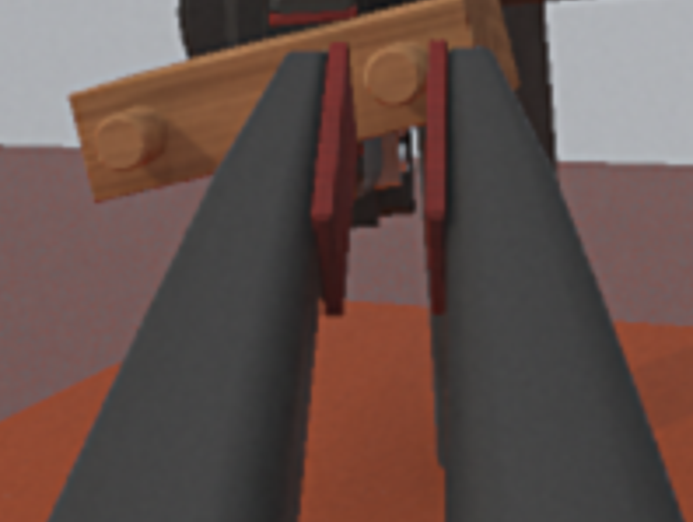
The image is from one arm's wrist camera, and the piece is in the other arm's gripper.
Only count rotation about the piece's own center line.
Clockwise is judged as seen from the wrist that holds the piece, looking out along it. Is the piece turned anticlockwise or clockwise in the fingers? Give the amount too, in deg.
Clockwise, 12°
